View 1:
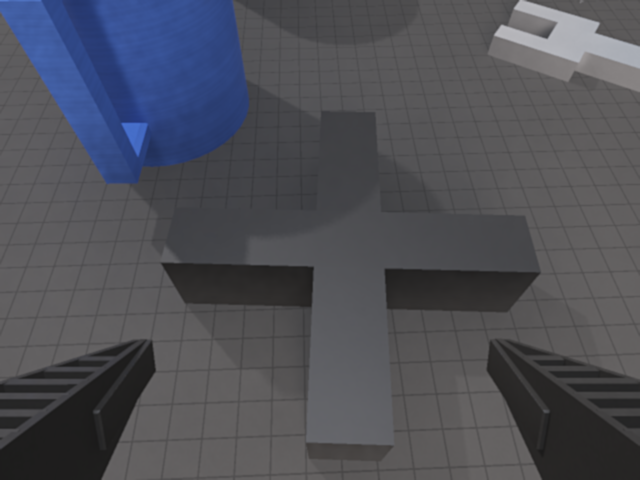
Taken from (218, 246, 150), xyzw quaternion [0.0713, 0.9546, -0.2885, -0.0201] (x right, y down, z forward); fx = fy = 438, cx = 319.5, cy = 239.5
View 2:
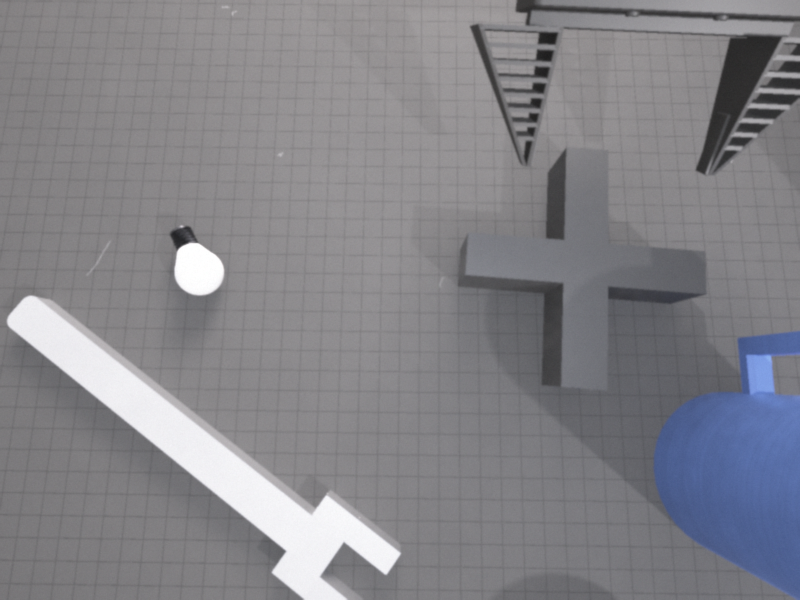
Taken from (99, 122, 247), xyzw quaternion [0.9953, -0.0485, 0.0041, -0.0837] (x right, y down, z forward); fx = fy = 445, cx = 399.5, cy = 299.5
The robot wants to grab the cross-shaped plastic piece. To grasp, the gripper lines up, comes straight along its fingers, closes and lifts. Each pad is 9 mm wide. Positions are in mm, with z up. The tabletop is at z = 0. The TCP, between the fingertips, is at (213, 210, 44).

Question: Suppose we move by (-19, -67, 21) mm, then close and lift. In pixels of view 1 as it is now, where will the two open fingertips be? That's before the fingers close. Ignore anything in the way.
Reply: (211, 102) and (490, 101)

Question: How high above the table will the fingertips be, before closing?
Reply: 65 mm

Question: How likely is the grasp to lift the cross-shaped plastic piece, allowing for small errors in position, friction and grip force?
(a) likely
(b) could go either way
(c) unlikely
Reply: c

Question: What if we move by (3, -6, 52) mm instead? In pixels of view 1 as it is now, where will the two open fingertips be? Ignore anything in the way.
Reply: (28, 208) and (560, 206)

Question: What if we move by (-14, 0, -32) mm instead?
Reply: (232, 382) and (498, 382)
